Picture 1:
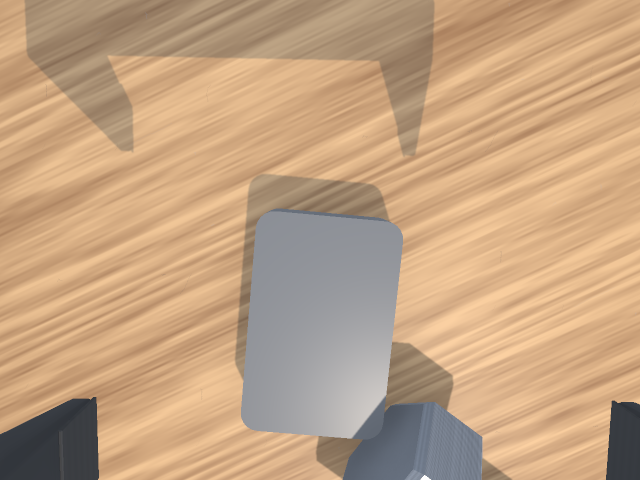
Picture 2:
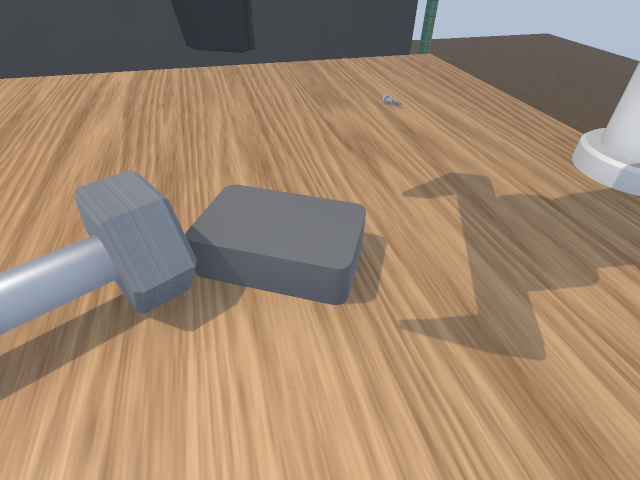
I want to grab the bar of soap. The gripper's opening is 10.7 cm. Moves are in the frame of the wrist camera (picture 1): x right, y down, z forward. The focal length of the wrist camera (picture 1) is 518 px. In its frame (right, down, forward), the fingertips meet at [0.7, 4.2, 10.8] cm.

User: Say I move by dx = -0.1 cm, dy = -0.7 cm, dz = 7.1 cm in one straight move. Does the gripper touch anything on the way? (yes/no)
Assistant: no

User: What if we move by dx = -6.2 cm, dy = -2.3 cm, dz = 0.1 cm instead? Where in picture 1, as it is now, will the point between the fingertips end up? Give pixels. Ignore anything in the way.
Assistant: [62, 328]

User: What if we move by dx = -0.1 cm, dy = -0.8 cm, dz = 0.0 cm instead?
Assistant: [350, 400]

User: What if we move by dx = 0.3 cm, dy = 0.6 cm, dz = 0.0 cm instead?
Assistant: [370, 468]

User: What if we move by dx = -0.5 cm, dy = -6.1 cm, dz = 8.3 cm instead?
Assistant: [325, 188]
